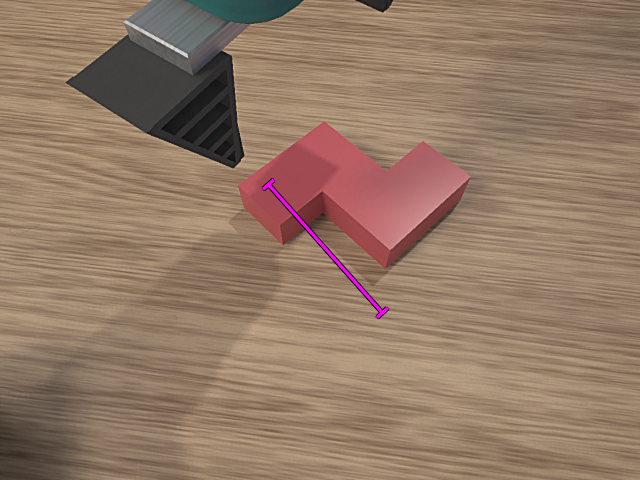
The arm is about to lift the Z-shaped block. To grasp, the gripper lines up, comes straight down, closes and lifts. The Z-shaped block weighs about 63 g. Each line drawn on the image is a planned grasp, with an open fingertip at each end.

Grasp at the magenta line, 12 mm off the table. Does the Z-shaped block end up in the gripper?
No
